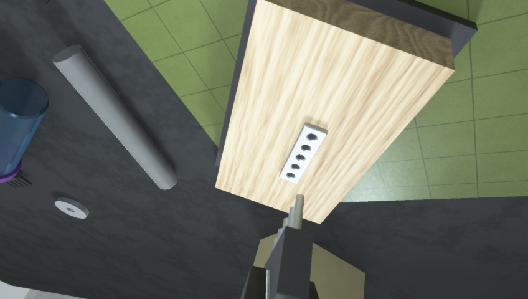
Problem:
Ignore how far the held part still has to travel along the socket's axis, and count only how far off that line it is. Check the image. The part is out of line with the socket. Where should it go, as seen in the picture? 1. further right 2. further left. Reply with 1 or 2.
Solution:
2
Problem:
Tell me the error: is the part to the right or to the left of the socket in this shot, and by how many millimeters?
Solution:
To the right, 0.8 millimeters
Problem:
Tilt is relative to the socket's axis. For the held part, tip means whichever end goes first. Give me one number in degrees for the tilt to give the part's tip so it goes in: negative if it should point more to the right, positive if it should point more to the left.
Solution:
-4°
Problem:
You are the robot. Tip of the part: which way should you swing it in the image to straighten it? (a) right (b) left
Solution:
a
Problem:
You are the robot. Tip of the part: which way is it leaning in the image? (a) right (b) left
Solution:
b
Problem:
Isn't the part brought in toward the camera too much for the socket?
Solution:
Yes
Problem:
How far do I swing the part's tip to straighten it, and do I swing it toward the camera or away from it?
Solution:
6°, toward the camera
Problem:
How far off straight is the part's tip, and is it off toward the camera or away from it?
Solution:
6°, away from the camera
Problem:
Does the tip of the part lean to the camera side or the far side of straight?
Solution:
It leans to the far side, by 6°.
